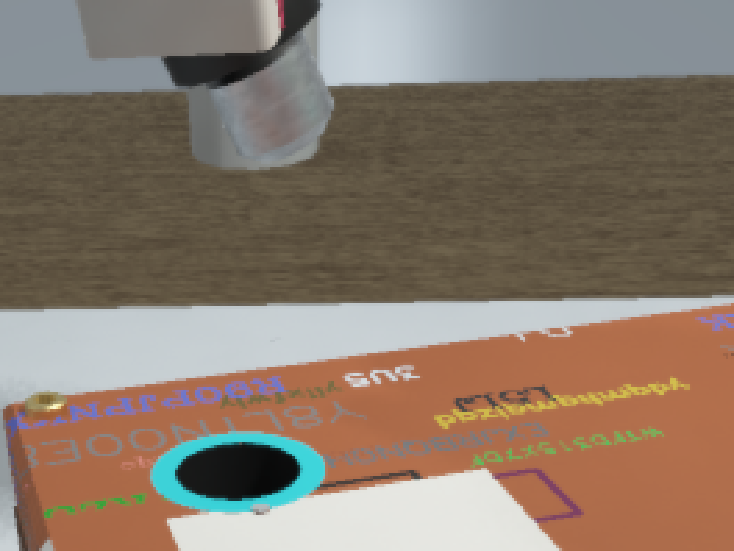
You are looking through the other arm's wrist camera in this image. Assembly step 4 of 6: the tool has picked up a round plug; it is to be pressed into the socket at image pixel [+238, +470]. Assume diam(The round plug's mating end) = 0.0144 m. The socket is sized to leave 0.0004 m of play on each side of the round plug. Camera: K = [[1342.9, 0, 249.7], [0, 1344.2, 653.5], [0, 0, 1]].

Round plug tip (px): (292, 142)
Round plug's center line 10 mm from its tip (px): (259, 72)
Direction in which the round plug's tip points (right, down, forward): [0.44, 0.70, 0.55]
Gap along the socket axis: 27 mm
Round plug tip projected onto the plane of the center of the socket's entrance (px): (295, 331)
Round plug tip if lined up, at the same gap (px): (228, 248)

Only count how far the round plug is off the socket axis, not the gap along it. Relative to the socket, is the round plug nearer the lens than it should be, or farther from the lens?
Farther

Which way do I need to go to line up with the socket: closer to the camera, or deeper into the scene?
Closer to the camera.

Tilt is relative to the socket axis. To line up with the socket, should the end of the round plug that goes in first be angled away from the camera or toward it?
toward

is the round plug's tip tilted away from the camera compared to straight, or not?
yes

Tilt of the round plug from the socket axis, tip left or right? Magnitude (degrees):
24 degrees right

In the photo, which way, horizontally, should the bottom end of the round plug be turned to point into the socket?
Left
